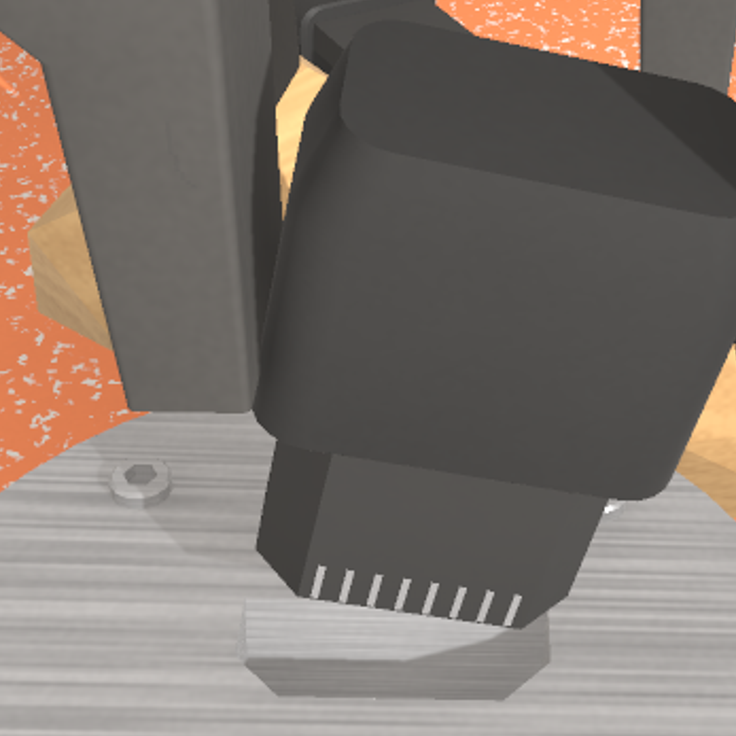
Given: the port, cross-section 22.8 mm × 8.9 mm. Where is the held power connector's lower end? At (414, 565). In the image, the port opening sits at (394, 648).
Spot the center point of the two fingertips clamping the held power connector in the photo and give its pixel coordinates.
(503, 334)
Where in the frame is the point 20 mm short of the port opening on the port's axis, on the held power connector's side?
(401, 445)
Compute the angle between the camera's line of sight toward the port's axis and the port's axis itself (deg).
40
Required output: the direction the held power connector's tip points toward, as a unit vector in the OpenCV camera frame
[-0.26, 0.74, 0.62]
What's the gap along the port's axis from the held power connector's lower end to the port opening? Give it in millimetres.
7 mm
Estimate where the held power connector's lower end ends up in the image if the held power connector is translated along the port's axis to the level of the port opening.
(411, 635)
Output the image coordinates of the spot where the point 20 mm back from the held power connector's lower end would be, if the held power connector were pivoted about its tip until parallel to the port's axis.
(423, 346)
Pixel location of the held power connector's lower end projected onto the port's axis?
(397, 578)
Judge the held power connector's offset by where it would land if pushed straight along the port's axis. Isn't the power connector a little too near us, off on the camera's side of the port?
No
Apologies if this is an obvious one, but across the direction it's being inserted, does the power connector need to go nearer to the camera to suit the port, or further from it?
nearer
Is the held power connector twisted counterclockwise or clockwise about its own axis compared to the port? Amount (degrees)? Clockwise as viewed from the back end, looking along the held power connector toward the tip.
1° clockwise
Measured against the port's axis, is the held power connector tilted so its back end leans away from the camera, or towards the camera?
towards
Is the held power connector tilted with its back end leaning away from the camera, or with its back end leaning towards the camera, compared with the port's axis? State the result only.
towards
